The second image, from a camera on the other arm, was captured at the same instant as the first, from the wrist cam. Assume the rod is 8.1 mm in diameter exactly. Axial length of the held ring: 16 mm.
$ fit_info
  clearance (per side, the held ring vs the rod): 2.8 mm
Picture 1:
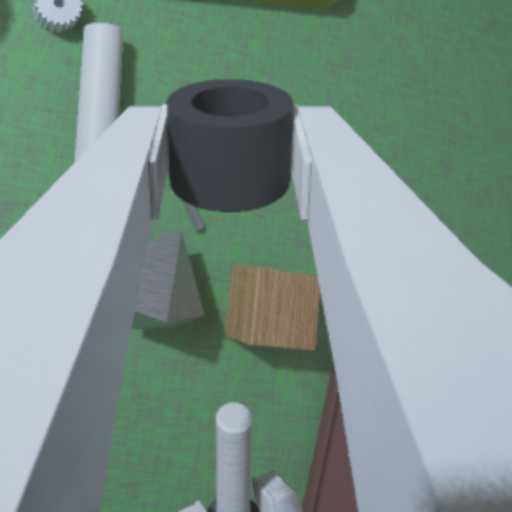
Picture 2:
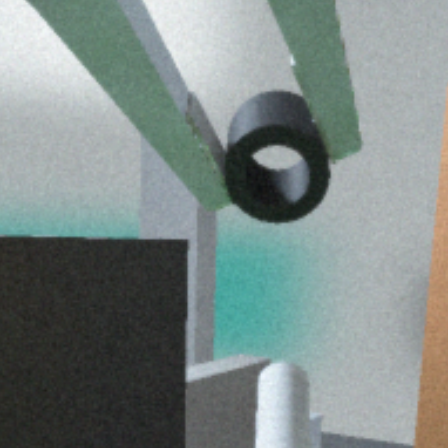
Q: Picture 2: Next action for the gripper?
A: It's lined up and straight, so guide it straight on.
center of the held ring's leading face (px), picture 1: (229, 180)
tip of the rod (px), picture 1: (234, 415)
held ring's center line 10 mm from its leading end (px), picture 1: (229, 131)
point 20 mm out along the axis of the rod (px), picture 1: (234, 346)
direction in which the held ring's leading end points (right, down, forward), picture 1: [0.00, 0.93, 0.37]
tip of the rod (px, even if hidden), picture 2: (283, 379)
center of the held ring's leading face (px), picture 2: (277, 177)
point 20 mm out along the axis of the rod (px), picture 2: (284, 303)
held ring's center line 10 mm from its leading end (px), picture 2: (277, 153)
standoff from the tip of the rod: 61.8 mm
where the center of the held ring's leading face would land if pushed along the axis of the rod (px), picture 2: (271, 371)
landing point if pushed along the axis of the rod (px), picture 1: (229, 424)
